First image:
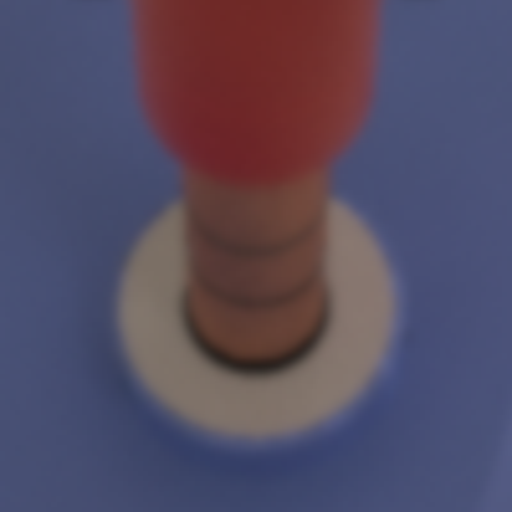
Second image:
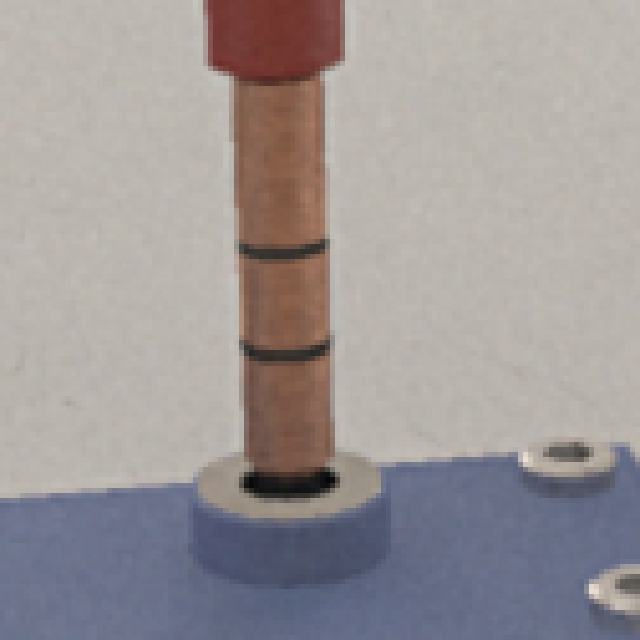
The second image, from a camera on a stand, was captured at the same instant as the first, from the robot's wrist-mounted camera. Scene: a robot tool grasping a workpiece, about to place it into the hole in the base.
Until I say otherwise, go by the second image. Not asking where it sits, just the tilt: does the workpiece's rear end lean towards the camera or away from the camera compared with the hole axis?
Away
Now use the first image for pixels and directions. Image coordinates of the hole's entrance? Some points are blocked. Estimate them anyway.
(256, 305)
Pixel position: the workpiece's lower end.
(256, 300)
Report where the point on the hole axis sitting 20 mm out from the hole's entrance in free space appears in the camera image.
(238, 158)
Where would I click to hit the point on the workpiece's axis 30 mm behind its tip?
(256, 75)
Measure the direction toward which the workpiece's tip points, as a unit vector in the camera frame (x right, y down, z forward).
[0.02, 0.30, 0.95]
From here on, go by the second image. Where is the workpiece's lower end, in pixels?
(290, 467)
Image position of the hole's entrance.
(289, 481)
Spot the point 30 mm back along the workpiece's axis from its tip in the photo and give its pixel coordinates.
(276, 58)
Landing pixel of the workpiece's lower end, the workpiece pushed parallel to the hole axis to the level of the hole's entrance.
(290, 481)
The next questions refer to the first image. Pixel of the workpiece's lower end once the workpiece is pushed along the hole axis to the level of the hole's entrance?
(257, 307)
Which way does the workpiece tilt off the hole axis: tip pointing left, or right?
Left
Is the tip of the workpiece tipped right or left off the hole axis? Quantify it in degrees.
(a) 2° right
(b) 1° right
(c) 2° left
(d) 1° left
c
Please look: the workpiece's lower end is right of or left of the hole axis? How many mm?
0.0 mm
